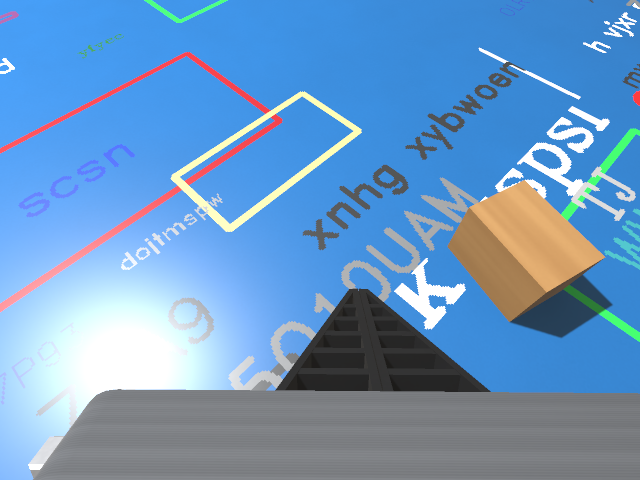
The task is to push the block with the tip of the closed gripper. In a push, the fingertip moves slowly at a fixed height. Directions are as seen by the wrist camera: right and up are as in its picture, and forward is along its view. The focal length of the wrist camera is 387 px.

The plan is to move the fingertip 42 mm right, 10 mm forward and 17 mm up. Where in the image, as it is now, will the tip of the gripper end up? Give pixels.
(493, 246)

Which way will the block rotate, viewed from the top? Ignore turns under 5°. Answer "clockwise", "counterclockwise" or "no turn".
clockwise
